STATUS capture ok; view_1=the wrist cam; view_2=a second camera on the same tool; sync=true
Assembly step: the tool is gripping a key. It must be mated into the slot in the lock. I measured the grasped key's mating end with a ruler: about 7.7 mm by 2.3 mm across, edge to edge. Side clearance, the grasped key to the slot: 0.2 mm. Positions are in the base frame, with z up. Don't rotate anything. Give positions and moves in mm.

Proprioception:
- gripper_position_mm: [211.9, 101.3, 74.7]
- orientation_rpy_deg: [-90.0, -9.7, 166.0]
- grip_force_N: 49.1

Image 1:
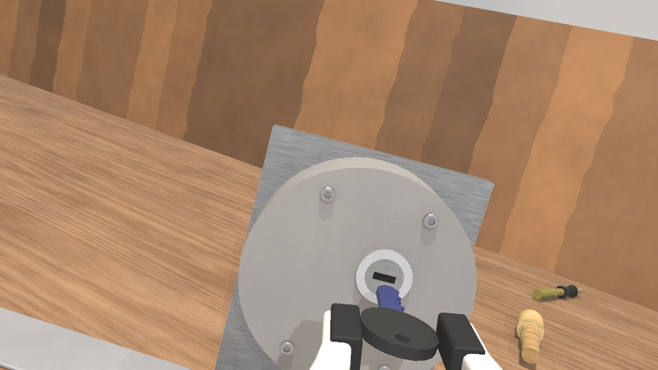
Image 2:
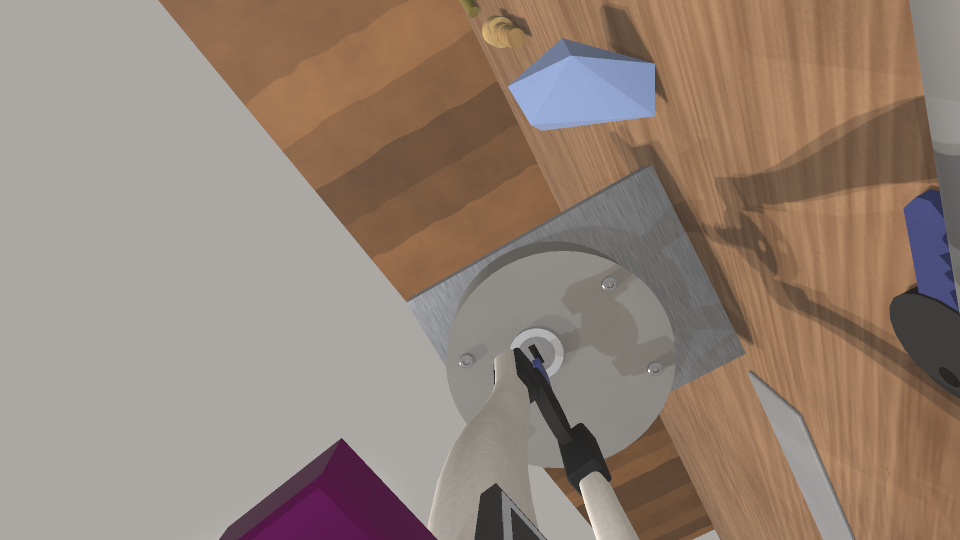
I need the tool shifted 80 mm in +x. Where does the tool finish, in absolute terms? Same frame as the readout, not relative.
[291.9, 101.3, 74.7]
